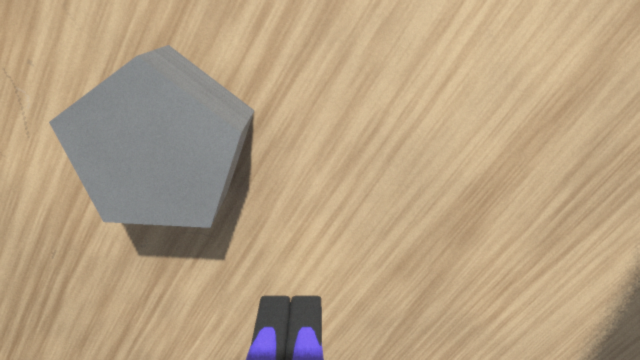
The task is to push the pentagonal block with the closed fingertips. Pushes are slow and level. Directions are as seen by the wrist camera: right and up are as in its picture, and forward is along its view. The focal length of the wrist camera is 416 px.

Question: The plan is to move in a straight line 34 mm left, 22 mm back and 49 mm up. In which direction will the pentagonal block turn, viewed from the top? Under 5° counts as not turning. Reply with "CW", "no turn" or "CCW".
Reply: no turn

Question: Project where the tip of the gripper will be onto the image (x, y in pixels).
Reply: (150, 146)
